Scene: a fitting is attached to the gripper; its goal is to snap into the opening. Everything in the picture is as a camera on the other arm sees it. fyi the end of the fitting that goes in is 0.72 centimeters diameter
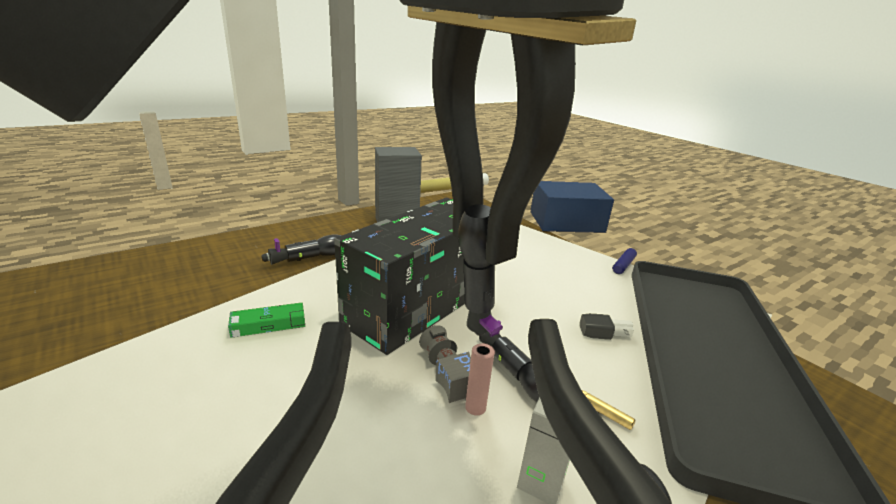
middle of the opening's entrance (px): [483, 350]
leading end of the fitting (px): [480, 332]
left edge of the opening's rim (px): [476, 349]
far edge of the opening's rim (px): [483, 345]
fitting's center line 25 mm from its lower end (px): [479, 297]
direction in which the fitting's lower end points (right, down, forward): [0.06, 0.81, 0.58]

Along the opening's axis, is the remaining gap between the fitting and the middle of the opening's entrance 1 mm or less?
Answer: no
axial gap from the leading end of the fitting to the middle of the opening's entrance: 10.4 mm
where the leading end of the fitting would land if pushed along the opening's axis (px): [478, 347]
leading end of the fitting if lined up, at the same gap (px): [485, 335]

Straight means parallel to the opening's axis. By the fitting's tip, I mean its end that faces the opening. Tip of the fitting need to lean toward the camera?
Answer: Yes

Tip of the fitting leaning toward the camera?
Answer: No

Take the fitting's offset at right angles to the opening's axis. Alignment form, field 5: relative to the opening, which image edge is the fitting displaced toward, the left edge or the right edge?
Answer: Left edge

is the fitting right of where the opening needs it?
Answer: no

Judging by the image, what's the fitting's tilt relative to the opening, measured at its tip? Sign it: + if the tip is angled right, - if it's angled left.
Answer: 5.3°

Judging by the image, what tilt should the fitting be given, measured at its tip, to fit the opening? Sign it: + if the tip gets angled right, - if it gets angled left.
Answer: -5.3°

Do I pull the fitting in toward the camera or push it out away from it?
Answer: Pull it in toward the camera, 1.8 mm.
